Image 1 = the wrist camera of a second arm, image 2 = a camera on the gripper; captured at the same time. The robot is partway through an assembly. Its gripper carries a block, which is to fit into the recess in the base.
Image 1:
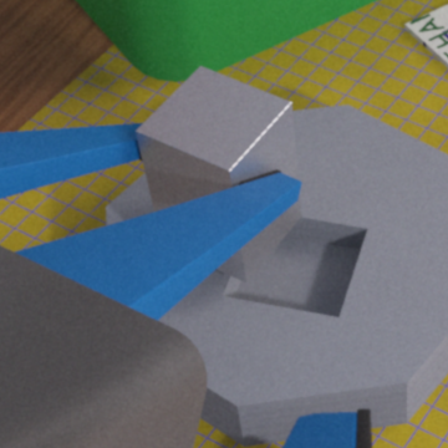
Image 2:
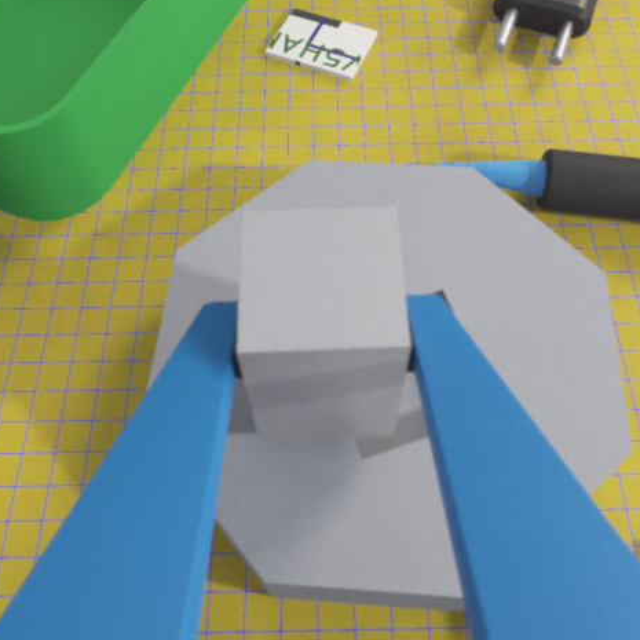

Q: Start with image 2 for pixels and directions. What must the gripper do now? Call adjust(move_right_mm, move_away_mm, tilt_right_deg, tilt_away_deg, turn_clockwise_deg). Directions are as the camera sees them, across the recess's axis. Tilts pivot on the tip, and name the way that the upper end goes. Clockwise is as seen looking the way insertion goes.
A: adjust(18.0, 6.2, 0, 0, -16)
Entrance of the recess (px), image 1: (296, 261)
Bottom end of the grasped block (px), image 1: (232, 230)
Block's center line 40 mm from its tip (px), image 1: (216, 126)
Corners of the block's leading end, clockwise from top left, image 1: (219, 180), (301, 216), (246, 283), (161, 244)
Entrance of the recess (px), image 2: (404, 368)
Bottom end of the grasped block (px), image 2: (324, 375)
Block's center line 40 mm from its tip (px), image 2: (321, 285)
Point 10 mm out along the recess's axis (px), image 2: (408, 350)
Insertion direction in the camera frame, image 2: [0.01, 0.55, 0.84]
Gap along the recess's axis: 6.7 mm
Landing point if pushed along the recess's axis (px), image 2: (325, 386)
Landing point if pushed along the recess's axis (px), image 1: (235, 245)
